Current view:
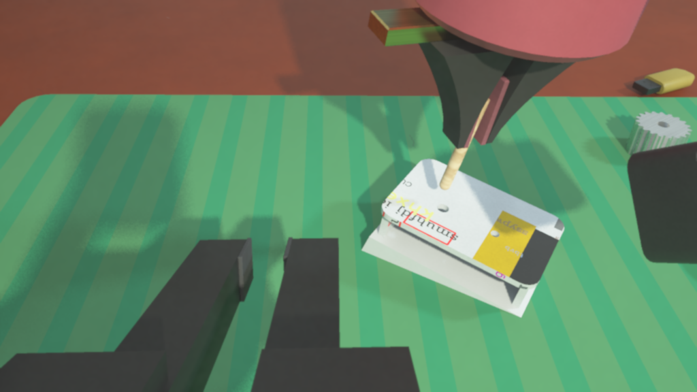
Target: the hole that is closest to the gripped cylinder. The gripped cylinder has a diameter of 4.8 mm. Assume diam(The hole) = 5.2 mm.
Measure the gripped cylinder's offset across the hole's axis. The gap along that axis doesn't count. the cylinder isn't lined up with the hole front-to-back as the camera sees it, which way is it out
back, away from the camera

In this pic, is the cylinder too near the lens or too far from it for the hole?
Too far

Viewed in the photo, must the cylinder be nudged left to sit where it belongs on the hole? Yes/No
No

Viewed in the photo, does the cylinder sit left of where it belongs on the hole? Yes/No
Yes

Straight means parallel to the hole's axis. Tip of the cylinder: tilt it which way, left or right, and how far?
5° to the right

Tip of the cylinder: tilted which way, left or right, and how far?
5° to the left

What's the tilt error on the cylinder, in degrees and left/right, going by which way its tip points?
5° left

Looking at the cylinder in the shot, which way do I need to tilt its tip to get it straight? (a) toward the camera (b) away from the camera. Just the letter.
b

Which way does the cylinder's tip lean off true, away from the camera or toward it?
Toward
